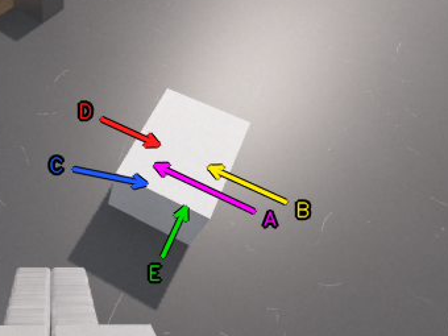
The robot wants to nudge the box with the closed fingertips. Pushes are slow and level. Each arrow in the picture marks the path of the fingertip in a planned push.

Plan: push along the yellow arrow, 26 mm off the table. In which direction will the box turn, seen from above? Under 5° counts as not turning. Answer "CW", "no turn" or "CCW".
no turn
